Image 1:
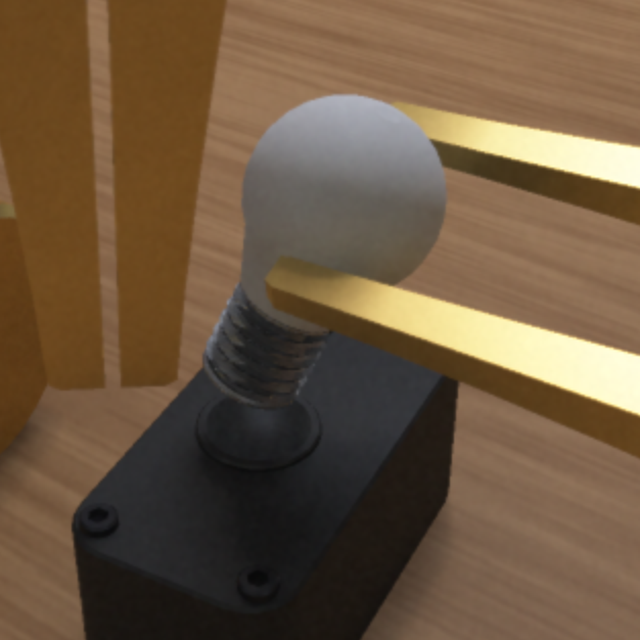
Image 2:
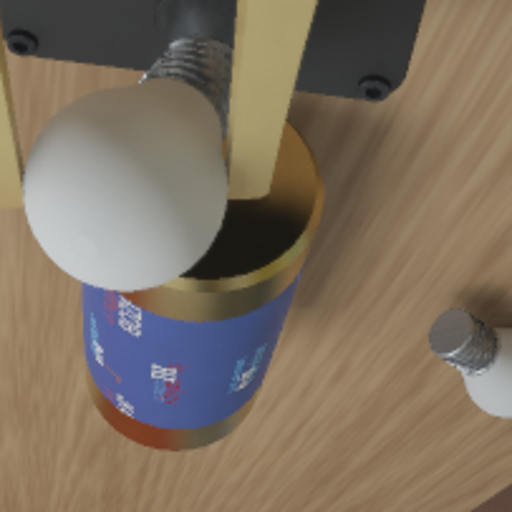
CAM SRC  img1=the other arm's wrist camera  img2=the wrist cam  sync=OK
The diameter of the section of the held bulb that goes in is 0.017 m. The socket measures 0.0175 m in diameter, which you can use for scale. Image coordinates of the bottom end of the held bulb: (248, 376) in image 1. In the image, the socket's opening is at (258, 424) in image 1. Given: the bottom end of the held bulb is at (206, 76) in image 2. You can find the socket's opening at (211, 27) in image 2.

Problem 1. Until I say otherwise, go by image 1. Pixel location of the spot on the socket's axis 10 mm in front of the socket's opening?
(257, 376)
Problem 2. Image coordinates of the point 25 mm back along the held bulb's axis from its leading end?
(313, 254)
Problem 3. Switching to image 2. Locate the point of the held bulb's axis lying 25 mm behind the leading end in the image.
(152, 150)
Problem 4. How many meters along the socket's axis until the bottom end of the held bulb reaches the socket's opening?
0.0101 m
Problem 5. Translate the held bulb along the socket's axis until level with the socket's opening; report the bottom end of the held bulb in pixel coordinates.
(215, 32)
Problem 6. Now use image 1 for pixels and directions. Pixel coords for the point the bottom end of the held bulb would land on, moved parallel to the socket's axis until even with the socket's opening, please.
(249, 424)
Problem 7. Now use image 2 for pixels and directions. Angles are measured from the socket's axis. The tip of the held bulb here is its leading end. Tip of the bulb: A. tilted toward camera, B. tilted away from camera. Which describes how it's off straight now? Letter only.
B
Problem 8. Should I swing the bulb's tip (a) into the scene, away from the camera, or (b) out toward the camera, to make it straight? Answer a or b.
b
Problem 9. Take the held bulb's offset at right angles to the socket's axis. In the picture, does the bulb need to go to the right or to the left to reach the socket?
It needs to go to the left.
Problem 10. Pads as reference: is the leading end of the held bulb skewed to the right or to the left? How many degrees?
24.4° right
